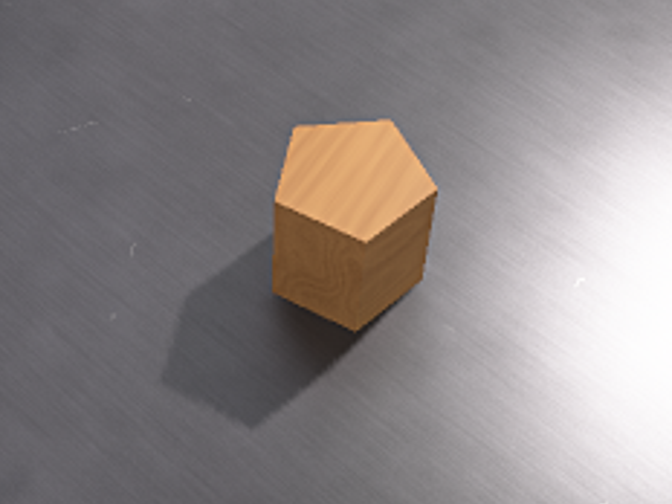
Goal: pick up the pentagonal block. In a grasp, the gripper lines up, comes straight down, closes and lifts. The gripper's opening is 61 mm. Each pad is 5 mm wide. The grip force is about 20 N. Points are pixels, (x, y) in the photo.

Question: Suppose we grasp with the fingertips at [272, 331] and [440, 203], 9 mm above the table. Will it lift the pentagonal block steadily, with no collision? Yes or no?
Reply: Yes
